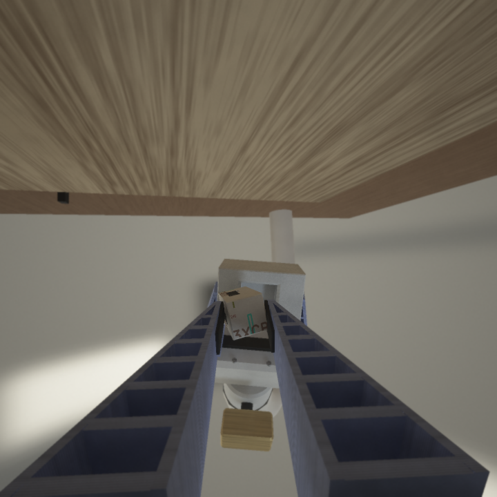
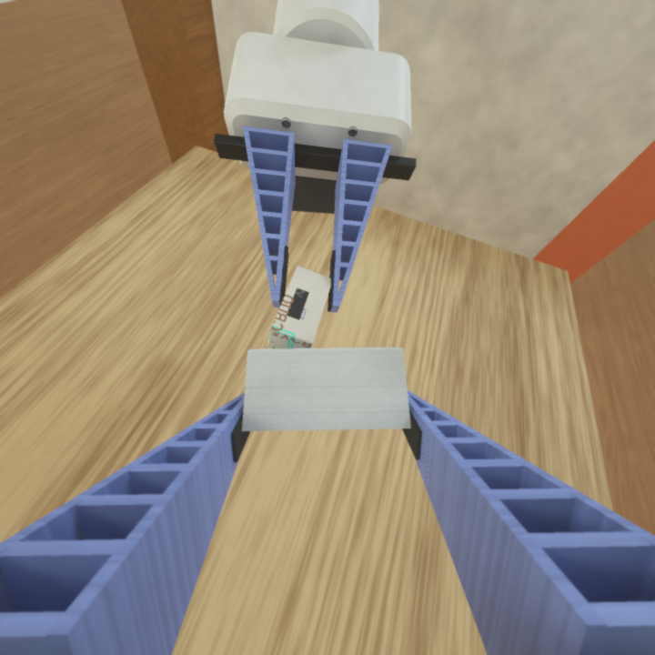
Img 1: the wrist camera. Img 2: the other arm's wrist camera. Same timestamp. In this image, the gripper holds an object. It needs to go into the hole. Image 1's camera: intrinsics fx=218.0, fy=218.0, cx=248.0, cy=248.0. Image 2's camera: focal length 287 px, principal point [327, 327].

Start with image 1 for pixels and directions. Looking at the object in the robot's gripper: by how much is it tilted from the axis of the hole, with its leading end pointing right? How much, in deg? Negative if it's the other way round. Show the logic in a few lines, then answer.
Leading end at [234, 303]
30 mm back along its center line: [244, 312]
If it were straight, that would be at [229, 327]
The difference has a component of 14.0 px right
At about 1.92 px/mm, that's 14.0 / 1.92 = 7.3 mm
Its tail end leans asin(7.3 / 30) = 14° that way, so its leading end points left
So: -14

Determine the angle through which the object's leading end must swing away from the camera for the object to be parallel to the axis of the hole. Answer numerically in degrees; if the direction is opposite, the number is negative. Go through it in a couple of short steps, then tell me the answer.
Leading end at [234, 303]
30 mm back along its center line: [244, 312]
If it were straight, that would be at [229, 327]
The difference has a component of 14.2 px towards the camera
At about 1.79 px/mm, that's 14.2 / 1.79 = 7.9 mm
Its tail end leans asin(7.9 / 30) = 15° that way, so its leading end points away from the camera
So: -15

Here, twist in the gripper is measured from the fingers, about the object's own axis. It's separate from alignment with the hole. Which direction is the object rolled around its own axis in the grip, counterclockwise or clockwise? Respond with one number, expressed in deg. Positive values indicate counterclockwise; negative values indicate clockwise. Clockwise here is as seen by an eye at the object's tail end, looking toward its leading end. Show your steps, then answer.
Across its leading end, its midline runs from [221, 306] to [247, 300]
Square in the fingers, that would run from [221, 304] to [247, 302]
So it's rolled about 10° counterclockwise
So: +10

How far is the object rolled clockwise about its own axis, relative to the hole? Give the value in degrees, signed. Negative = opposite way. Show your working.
Across its leading end, its midline runs from [221, 306] to [247, 300]
Matched to the hole, that would run from [221, 303] to [247, 303]
So it's rolled about 14° counterclockwise
So: -14

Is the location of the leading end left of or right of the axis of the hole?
Left

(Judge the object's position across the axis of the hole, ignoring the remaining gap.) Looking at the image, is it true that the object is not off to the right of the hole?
Yes
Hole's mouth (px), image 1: [257, 301]
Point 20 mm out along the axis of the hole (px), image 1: [258, 315]
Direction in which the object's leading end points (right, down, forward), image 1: [-0.24, 0.08, 0.97]
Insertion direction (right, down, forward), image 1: [0.04, -0.17, 0.98]
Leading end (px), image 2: [288, 345]
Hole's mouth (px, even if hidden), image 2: [322, 357]
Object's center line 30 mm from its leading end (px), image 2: [306, 294]
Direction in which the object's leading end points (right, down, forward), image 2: [-0.24, 0.81, -0.53]
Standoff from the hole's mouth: 5.8 mm
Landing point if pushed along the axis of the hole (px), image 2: [288, 358]
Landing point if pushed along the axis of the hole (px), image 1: [235, 299]

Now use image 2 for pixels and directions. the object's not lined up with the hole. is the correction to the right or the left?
to the right
